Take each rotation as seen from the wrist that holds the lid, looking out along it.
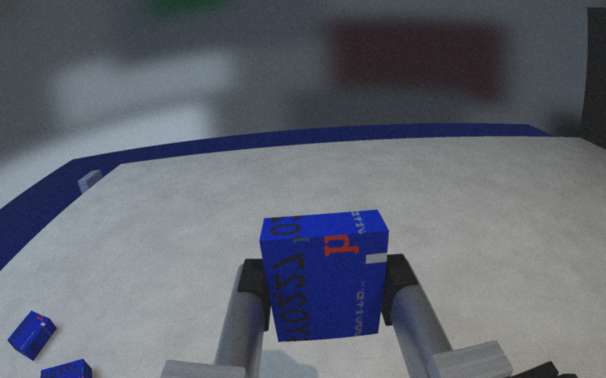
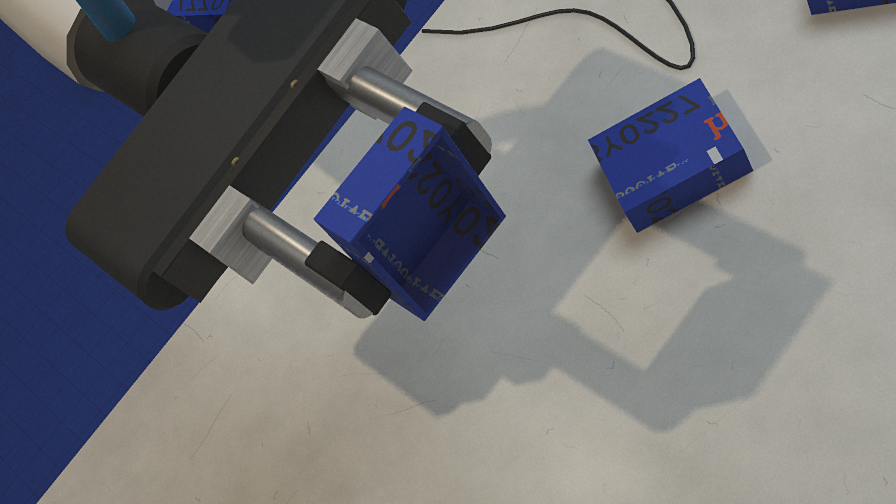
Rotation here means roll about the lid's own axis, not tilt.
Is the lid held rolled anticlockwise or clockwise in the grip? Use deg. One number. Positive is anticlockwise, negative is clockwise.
3
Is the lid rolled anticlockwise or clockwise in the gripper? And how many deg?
Anticlockwise, 3 deg
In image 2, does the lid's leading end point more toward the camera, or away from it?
Toward
